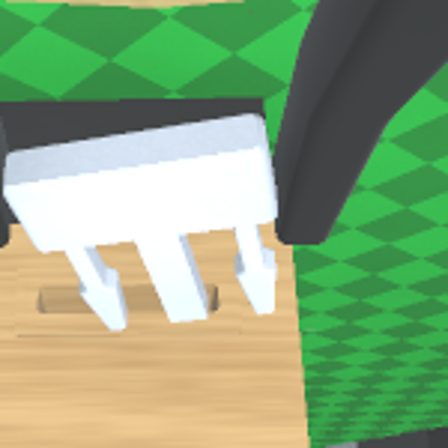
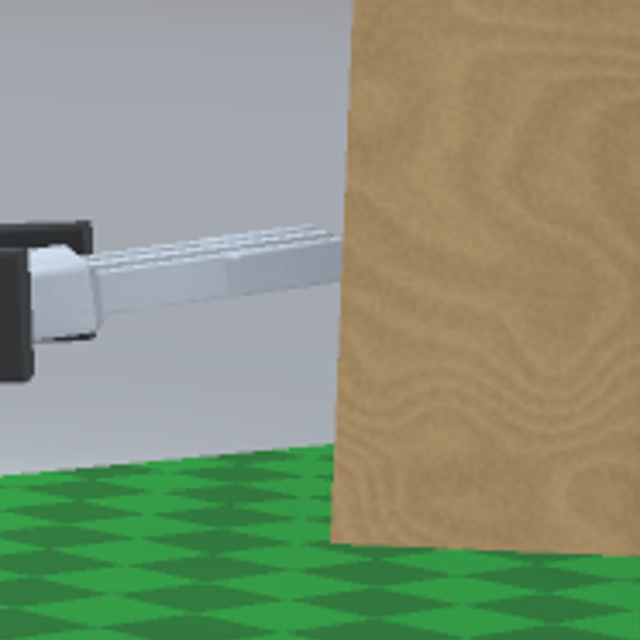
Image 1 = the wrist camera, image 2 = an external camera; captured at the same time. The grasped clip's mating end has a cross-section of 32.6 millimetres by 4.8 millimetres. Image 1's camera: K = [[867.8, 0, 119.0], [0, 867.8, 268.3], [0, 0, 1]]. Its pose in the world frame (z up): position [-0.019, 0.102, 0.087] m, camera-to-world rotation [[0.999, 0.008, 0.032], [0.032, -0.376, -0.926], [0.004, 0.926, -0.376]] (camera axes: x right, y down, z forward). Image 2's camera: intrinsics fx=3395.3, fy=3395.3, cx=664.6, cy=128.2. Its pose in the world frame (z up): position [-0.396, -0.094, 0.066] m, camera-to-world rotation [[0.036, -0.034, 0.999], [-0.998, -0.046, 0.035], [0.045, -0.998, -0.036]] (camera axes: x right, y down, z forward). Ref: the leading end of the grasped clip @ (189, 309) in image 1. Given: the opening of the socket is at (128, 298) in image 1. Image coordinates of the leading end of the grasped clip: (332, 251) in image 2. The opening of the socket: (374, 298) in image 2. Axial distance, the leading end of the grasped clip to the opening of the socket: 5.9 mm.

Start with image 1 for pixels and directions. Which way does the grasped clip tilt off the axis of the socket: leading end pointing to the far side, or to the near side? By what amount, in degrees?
Near side, 9°

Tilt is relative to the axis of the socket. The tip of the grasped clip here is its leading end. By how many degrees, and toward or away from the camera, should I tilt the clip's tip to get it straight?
9 degrees, away from the camera.

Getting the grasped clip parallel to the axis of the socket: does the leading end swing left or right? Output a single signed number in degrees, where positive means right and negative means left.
-14

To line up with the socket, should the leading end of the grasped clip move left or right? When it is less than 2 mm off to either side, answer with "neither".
Left

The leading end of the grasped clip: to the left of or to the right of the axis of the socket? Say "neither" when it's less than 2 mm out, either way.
Right

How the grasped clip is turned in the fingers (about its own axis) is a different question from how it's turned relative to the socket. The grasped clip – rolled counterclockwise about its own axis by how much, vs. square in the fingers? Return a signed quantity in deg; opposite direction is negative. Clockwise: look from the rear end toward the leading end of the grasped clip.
-1

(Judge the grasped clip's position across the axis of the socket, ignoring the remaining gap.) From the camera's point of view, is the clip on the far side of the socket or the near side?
The near side

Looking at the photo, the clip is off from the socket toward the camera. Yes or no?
Yes
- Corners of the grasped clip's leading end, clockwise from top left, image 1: (109, 306), (272, 288), (274, 312), (108, 330)
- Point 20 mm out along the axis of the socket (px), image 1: (126, 256)
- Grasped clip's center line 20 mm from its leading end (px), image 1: (165, 249)
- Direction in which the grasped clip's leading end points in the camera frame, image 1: [0.25, 0.51, 0.82]
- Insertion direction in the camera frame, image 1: [0.02, 0.38, 0.93]
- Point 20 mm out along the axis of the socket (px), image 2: (198, 291)
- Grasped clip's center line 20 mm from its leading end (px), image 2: (161, 275)
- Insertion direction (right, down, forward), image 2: [1.00, 0.04, 0.02]
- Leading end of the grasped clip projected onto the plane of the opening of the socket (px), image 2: (382, 253)
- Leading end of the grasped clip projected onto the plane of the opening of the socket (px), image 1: (187, 320)

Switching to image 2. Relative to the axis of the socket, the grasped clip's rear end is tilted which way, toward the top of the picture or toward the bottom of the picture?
Down

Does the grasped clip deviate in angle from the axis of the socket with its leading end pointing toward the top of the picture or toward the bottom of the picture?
Up
